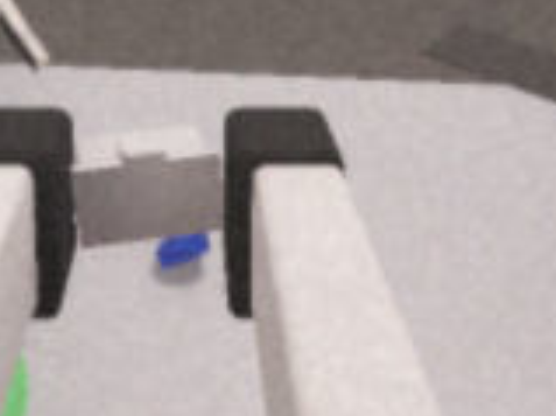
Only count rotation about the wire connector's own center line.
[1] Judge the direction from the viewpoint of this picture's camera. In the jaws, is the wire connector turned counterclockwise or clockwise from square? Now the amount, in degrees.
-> counterclockwise, 5°
